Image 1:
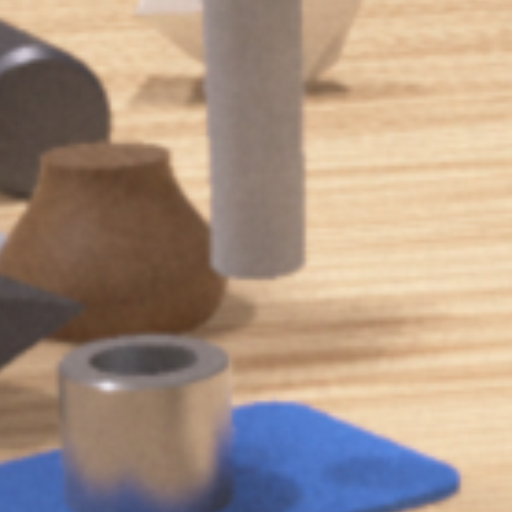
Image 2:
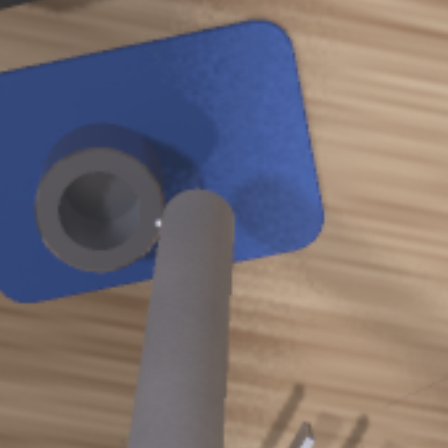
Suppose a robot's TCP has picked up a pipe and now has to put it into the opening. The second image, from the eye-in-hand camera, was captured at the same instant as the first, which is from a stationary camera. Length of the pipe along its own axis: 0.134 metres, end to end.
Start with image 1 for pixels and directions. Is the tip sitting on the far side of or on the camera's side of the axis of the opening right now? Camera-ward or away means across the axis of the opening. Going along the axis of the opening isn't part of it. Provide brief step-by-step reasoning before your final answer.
Image 1: tip at (259, 262), opening at (143, 359)
Image 2: tip at (198, 222), opening at (99, 211)
Let g be the gap along the axis, d the offset away from image 1's camera, and s the offset to the right in image 1
s ≈ 13.5 mm
In image 1 it looks 10.7 mm out along the axis: 0.96 g + 0.29 d - 0.01 s = 10.7
In image 2 it looks 0.1 mm out along the axis: 0.28 g - 0.93 d + 0.25 s = 0.1
Solving: g = 9.4 mm, d = 6.3 mm
Answer: Far side
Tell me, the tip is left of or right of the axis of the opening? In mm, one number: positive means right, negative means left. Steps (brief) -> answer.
Tip at (259, 262), opening at (143, 359)
Gap along the axis ≈ 9.4 mm
Pushed straight in, it lands at (260, 339)
Its miss has a component of 117.4 px right
Scale that way ≈ 8.67 px/mm
Offset = 117.4 / 8.67 = 13.5 mm
Answer: 13.5
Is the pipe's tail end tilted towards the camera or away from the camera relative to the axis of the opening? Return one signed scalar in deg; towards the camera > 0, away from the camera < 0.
8
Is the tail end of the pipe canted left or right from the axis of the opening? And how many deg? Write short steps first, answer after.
Tip at (259, 262)
20 mm back along its center line: (254, 95)
If it were straight, that would be at (256, 89)
The difference has a component of 2.8 px left
At about 9.03 px/mm, that's 2.8 / 9.03 = 0.3 mm
Its tail end leans asin(0.3 / 20) = 1° that way, so its tip points right
Answer: Left, 1°
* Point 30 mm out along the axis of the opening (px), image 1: (134, 98)
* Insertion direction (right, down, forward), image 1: [0.06, 0.95, 0.32]
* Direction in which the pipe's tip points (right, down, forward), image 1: [0.09, 0.89, 0.45]
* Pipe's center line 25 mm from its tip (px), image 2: (190, 299)
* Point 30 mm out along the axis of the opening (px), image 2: (92, 273)
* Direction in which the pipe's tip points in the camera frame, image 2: [0.06, -0.43, 0.90]
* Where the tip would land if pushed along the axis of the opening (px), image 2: (196, 205)
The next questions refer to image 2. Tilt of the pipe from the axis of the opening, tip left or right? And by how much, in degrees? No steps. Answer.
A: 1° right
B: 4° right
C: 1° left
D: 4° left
B
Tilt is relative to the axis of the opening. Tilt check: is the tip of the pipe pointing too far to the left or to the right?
right
